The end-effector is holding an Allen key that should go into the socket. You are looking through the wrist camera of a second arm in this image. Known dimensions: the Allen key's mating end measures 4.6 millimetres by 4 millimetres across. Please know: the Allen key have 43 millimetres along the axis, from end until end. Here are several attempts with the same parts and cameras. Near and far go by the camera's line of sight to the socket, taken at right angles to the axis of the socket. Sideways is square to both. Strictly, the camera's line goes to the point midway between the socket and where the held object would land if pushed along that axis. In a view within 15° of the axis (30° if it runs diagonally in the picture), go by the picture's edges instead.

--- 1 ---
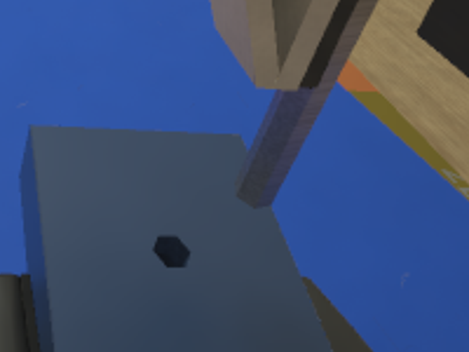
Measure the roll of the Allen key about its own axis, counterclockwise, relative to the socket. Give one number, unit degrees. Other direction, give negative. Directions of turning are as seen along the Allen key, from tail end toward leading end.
+14

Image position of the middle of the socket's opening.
(171, 251)

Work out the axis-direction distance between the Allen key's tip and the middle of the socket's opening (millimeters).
15.2

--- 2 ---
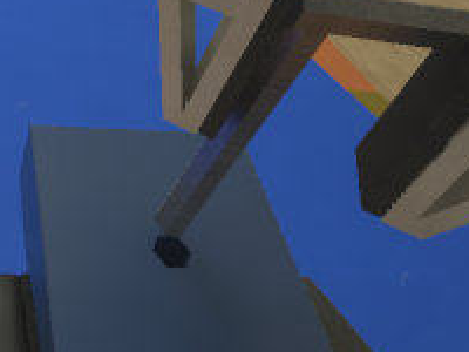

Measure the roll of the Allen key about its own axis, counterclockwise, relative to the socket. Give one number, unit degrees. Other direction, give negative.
-5

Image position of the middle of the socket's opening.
(171, 251)

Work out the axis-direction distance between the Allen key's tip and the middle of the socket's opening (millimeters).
2.8

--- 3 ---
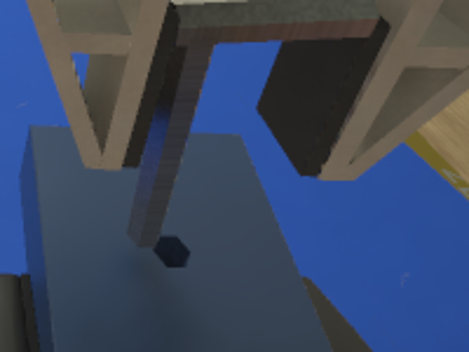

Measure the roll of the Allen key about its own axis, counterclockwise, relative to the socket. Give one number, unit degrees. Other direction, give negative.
0

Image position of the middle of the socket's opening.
(171, 251)

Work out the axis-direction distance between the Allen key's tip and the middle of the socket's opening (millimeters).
3.9

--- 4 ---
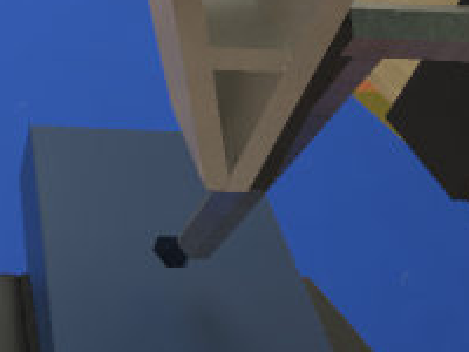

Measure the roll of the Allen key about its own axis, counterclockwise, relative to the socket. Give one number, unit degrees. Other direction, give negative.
0

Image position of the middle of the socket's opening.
(171, 251)

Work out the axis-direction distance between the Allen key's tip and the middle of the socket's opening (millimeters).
8.9

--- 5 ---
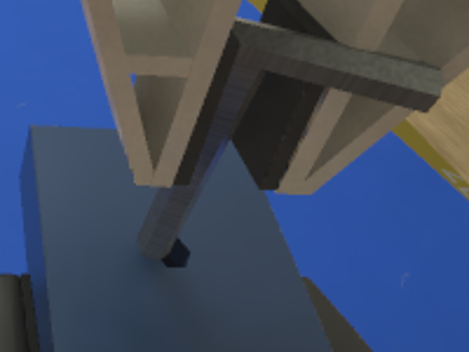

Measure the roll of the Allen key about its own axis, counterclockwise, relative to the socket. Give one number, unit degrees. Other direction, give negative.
-21

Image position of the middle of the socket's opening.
(171, 251)

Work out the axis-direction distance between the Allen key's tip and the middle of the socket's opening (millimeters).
0.9

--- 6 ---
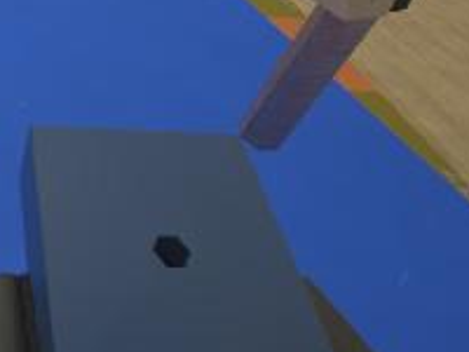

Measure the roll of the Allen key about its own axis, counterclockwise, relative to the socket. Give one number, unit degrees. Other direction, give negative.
+11

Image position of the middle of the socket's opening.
(171, 251)

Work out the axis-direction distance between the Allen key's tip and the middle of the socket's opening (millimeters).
28.1

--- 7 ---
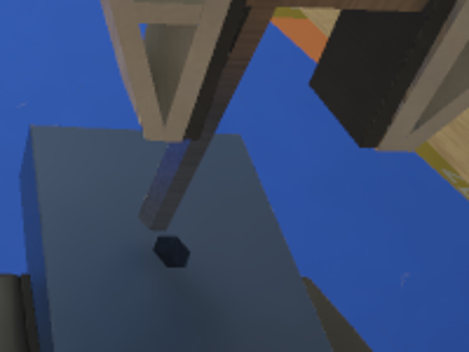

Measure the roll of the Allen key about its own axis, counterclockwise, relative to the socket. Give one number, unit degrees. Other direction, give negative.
0

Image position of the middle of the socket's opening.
(171, 251)

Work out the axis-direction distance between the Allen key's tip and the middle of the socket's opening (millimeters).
5.2

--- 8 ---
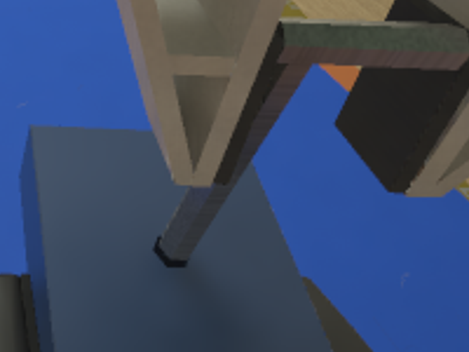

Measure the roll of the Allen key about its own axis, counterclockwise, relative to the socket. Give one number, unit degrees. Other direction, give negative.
0

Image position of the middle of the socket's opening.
(171, 251)

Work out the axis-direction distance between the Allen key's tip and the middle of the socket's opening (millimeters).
1.3
